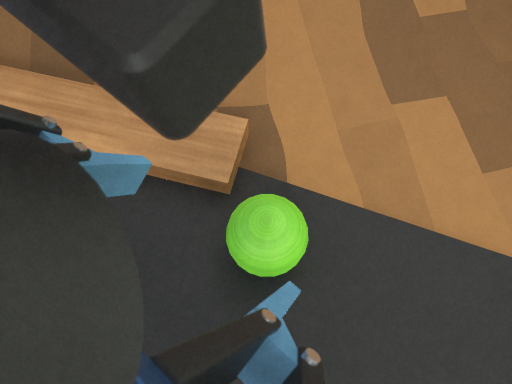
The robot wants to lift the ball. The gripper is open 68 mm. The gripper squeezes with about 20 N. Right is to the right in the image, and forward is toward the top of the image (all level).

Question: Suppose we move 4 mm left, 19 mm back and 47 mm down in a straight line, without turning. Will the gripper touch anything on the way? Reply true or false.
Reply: false
